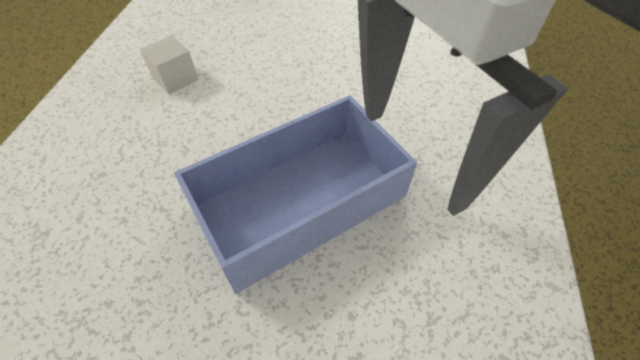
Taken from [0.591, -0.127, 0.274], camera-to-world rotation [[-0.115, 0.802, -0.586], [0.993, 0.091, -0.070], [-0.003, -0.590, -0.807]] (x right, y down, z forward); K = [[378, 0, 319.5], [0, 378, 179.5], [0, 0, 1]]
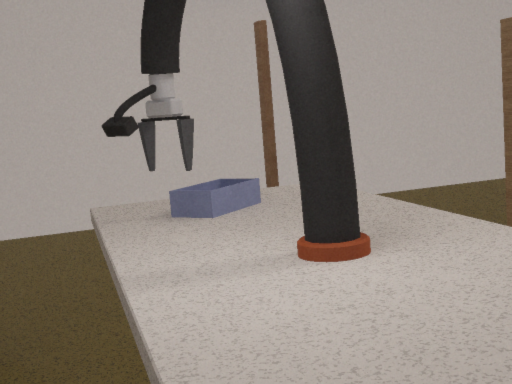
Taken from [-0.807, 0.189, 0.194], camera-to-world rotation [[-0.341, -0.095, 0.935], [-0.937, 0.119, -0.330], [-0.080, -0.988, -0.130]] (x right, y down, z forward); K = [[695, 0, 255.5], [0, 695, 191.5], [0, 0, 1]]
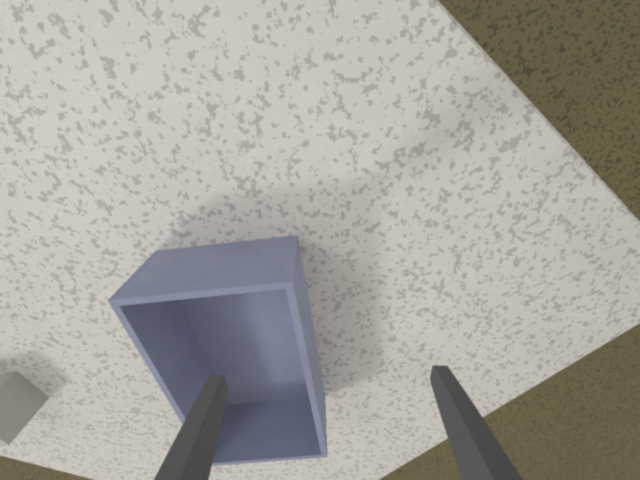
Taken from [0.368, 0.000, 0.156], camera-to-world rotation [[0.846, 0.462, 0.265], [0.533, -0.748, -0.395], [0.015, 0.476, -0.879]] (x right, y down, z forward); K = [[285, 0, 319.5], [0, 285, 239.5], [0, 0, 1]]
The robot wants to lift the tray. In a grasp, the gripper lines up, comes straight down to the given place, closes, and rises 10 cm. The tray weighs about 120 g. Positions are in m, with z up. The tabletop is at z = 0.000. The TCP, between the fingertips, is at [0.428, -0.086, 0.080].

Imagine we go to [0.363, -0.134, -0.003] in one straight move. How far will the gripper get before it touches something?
About 0.074 m
